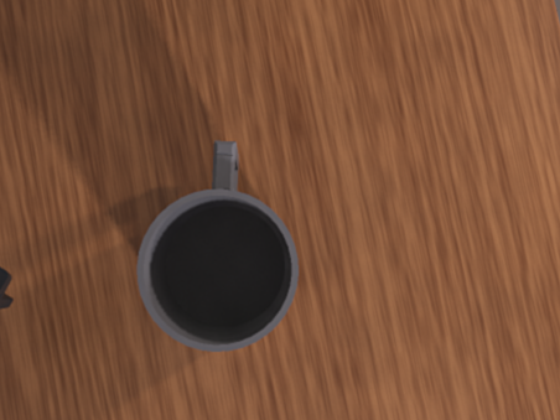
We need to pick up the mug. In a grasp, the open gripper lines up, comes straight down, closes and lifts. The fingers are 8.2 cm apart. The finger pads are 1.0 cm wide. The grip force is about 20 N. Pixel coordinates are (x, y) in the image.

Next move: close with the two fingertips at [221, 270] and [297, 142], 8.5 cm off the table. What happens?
It slips out as the fingers close.
